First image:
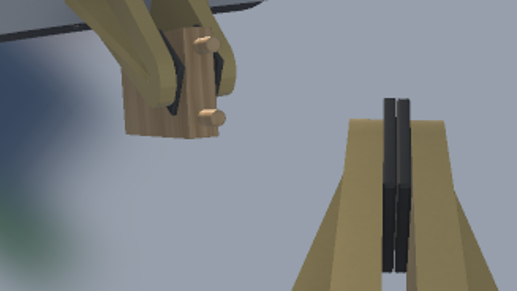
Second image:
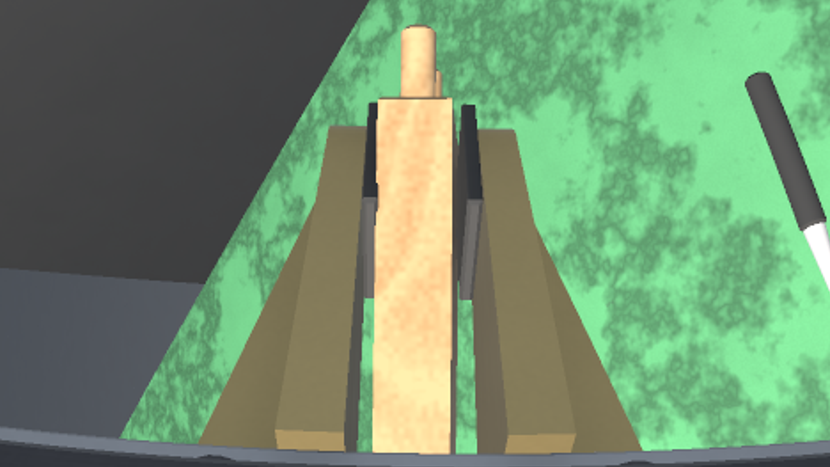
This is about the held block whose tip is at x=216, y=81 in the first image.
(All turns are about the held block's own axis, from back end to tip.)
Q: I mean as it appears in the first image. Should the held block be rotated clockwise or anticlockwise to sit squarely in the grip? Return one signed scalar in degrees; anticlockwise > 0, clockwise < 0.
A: 5
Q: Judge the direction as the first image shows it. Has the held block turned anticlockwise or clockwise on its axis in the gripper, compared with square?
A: clockwise
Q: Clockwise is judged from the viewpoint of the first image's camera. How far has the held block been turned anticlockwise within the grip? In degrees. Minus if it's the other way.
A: -5
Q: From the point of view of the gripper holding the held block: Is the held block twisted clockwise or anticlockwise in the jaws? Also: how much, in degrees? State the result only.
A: 5° anticlockwise
